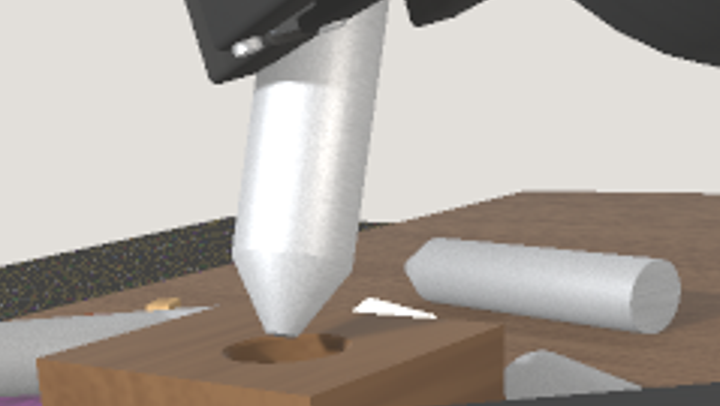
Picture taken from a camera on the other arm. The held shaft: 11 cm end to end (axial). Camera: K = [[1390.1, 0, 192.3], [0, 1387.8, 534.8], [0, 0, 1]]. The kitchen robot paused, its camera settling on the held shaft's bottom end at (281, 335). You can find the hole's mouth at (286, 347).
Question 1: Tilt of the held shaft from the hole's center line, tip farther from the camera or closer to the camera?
closer
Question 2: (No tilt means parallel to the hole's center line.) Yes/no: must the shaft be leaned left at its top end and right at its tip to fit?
yes
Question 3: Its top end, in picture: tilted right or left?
right
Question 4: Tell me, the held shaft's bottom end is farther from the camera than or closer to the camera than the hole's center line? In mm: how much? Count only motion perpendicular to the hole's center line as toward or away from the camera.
Hard to tell from this view: somewhere between 4.0 mm closer and 8.0 mm farther. I'd look again from closer, or from another side.
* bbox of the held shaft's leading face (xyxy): [266, 332, 297, 338]
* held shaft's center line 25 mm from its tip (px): (300, 201)
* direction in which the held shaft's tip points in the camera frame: [-0.13, 0.99, 0.04]
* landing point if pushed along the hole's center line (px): (282, 349)
